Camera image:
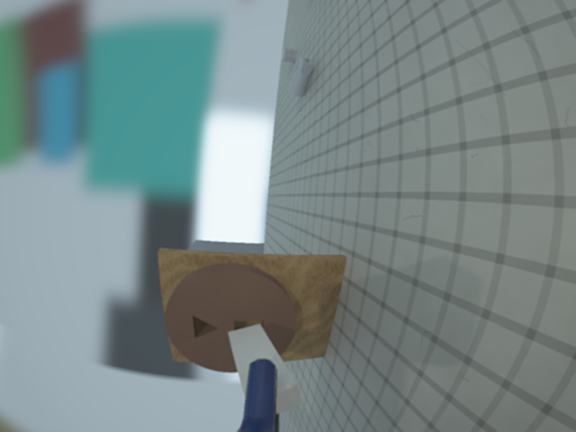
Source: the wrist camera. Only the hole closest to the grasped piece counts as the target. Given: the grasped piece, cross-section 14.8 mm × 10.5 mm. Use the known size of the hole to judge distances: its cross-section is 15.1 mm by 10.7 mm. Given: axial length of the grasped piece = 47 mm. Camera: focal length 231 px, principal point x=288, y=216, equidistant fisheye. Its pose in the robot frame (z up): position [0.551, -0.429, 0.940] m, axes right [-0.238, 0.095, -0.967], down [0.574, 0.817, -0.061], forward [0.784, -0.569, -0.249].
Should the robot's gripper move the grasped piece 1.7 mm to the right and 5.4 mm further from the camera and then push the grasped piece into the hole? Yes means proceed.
No. Tilt the grasped piece's tail end 6 degrees to the left and 14 degrees further from the camera, pivoting on its tip. Twist it 14 degrees clockwise, as seen from its tail end. Then make that move, and slide it straight in.

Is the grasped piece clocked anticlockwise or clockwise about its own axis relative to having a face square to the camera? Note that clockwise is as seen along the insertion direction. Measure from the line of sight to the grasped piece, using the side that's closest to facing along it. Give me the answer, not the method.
clockwise

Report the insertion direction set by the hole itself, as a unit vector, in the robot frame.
[0.70, -0.71, 0.00]

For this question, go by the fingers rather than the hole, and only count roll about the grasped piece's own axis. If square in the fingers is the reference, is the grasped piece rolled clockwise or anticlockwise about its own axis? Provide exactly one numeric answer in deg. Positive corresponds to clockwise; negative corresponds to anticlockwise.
-2

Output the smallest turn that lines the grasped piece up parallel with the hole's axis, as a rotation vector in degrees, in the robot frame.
[3, 3, -14]

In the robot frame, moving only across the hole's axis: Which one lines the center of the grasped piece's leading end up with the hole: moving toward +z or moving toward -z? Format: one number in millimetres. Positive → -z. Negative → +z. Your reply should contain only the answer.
+2.4

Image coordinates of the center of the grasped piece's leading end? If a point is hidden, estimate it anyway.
x=246, y=337

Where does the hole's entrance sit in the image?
x=248, y=328

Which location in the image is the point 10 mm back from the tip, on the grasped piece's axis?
x=250, y=347

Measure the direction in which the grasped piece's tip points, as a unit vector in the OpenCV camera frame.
[-0.33, 0.06, 0.94]

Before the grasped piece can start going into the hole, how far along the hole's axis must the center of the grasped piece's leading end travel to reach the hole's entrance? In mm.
12.8 mm

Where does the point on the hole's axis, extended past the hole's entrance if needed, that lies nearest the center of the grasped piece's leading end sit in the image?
x=251, y=345

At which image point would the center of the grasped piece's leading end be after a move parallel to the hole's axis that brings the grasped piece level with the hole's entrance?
x=244, y=321

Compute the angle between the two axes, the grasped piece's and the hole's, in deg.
15 degrees
